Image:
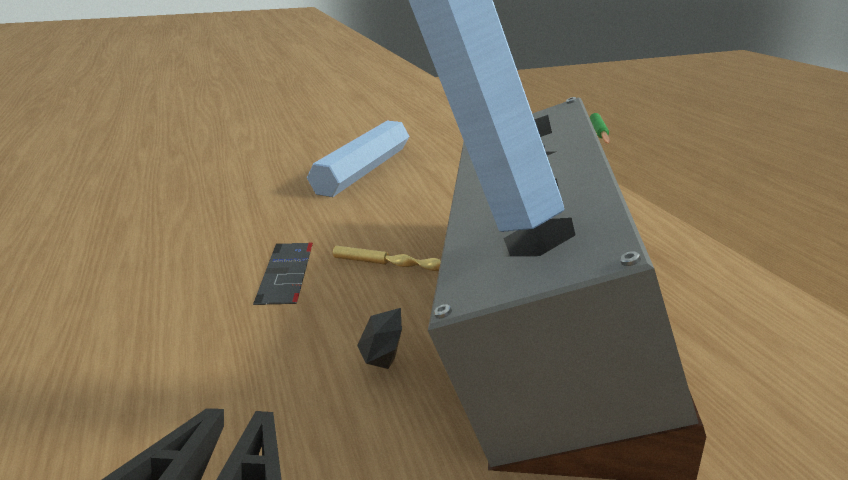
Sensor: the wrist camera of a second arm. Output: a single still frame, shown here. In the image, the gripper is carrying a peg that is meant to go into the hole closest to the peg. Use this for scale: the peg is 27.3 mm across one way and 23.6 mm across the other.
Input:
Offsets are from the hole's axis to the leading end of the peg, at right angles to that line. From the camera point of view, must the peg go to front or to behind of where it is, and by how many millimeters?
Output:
To front, 2 mm

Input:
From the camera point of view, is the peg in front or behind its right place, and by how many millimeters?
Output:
Behind, 2 mm

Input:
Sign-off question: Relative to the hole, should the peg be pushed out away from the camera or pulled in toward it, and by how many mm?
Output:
In toward the camera, 2 mm

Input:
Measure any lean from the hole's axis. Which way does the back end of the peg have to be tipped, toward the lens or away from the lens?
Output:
Toward the lens

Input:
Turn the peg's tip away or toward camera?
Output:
away
